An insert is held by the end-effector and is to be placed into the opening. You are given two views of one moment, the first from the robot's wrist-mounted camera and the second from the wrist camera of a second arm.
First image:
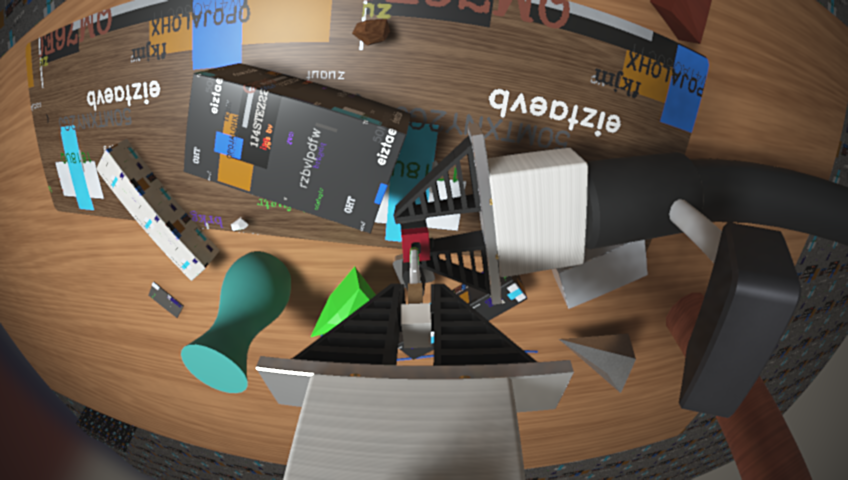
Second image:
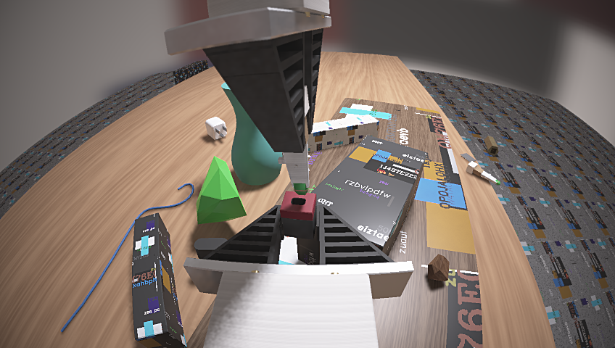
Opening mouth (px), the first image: (416, 248)
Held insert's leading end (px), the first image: (414, 250)
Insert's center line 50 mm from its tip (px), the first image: (416, 327)
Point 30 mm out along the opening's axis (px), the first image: (421, 284)
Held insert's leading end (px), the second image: (302, 193)
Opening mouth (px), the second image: (298, 201)
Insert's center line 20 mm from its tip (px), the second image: (296, 161)
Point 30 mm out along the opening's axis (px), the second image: (293, 155)
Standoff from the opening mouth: 0.50 cm
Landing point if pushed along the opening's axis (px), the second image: (302, 199)
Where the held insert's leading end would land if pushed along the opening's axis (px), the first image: (413, 245)
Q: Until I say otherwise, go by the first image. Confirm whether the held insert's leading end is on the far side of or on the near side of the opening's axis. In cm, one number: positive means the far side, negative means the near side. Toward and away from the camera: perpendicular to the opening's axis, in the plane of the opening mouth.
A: -0.21
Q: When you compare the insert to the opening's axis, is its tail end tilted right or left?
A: Left
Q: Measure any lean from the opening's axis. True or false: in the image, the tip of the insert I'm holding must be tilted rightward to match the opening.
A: False
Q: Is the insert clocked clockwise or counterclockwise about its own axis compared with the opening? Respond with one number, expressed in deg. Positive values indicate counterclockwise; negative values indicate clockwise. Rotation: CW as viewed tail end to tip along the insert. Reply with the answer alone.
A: -1
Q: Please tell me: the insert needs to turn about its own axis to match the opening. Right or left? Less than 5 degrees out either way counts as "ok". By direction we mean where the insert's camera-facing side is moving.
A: ok
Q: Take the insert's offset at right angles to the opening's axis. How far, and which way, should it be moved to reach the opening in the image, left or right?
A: 1.1 mm right
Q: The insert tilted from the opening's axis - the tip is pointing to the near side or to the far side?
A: Near side
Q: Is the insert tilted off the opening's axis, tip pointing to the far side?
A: No
